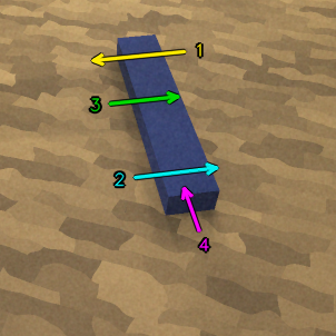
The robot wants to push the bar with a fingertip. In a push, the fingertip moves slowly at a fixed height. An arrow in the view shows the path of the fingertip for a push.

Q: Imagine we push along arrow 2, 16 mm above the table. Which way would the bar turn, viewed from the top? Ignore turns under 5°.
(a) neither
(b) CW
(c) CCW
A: c
